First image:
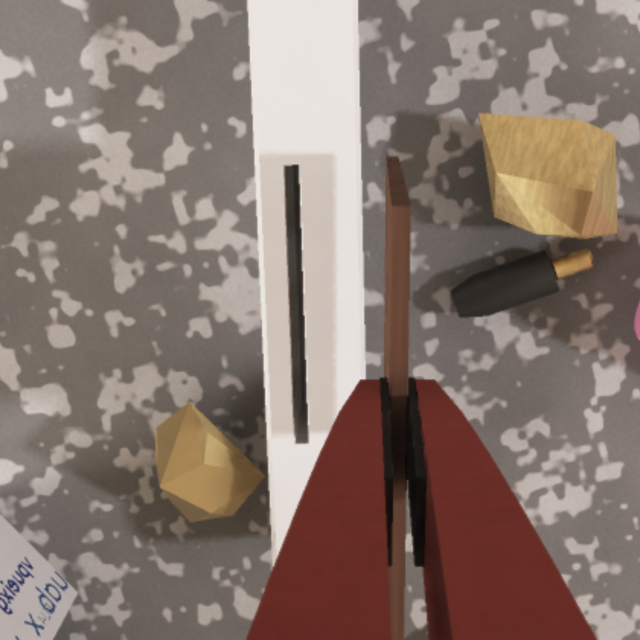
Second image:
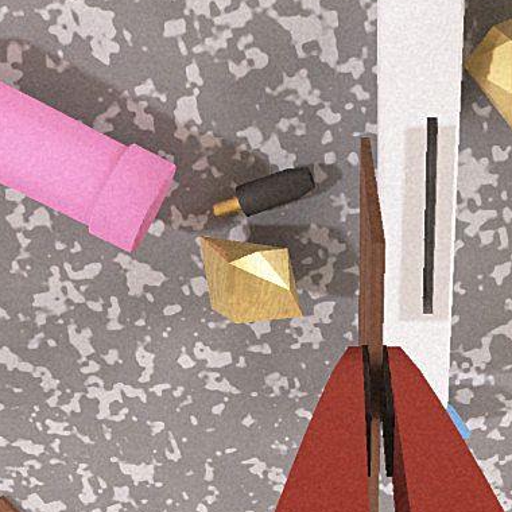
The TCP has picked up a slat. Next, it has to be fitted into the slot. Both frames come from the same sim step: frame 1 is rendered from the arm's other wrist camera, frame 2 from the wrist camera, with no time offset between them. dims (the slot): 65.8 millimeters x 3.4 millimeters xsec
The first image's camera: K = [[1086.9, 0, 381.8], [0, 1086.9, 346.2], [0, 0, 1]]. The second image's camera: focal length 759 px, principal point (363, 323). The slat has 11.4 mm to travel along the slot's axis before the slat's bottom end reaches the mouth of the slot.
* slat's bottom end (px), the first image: (390, 305)
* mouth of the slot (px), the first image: (296, 308)
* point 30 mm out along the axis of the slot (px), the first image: (288, 339)
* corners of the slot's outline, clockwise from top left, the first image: (284, 165), (299, 164), (308, 443), (294, 443)
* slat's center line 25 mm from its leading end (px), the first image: (392, 331)
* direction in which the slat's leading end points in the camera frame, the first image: [0.00, -0.24, 0.97]
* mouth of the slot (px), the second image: (429, 221)
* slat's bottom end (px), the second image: (363, 242)
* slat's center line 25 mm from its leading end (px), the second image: (365, 273)
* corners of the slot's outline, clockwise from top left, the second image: (426, 117), (438, 117), (432, 314), (422, 314)
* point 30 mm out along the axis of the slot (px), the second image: (438, 255)
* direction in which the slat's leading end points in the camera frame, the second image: [-0.03, -0.44, 0.90]
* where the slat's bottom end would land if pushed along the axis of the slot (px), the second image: (363, 230)
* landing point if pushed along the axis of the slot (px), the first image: (389, 295)
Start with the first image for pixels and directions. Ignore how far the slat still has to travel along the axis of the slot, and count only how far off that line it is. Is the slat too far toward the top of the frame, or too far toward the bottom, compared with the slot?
Too far toward the top
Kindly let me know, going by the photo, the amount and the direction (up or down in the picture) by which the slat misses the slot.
Up, 3.1 mm
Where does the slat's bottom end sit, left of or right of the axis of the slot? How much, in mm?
21.3 mm right
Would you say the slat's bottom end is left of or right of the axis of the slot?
right
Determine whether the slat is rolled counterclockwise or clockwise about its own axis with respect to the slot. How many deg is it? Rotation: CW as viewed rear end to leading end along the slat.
1° clockwise
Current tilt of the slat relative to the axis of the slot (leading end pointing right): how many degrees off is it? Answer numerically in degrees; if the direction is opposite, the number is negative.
1
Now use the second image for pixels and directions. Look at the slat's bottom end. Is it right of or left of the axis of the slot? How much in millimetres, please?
21.6 mm left
